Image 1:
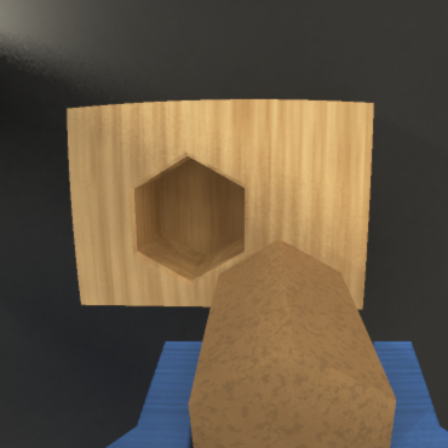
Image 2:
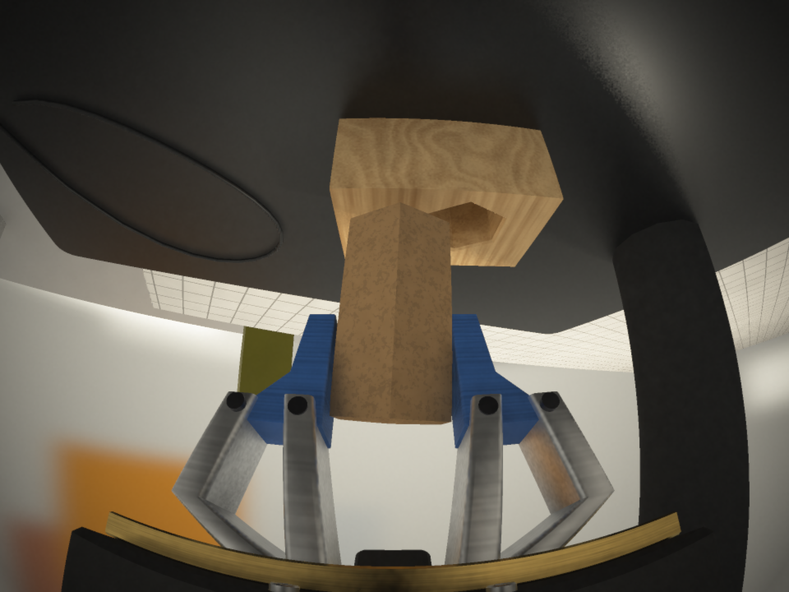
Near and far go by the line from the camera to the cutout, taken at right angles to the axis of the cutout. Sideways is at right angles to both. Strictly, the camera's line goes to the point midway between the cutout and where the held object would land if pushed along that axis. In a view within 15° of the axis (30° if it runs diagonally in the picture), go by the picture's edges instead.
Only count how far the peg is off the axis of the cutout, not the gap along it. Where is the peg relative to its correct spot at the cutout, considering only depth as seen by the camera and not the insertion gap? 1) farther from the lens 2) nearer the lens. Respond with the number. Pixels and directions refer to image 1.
1

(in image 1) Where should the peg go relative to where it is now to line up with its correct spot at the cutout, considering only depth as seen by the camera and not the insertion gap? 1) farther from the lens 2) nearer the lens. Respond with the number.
2

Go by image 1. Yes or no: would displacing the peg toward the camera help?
Yes

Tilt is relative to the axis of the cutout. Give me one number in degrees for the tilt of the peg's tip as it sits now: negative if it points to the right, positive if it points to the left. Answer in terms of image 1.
+3°

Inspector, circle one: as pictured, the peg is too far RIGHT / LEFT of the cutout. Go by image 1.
Right

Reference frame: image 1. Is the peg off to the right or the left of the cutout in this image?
The right
